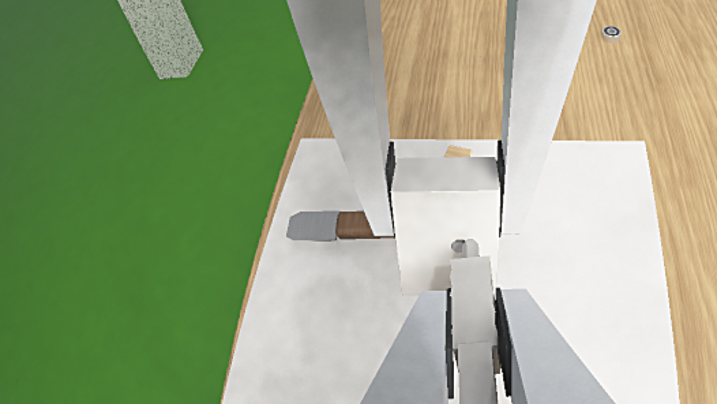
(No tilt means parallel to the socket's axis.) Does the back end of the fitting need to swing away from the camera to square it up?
No
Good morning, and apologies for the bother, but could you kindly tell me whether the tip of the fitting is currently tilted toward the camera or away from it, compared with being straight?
Toward
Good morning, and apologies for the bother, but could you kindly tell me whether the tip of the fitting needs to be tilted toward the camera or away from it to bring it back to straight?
Away
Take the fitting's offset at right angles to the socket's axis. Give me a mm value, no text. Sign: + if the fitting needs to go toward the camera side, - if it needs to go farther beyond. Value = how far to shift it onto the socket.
-5.7
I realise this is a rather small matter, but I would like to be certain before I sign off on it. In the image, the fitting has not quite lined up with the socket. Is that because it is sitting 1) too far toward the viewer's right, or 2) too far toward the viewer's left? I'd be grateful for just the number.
1
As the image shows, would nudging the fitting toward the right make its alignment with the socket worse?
Yes
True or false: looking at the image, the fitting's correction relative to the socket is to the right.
False
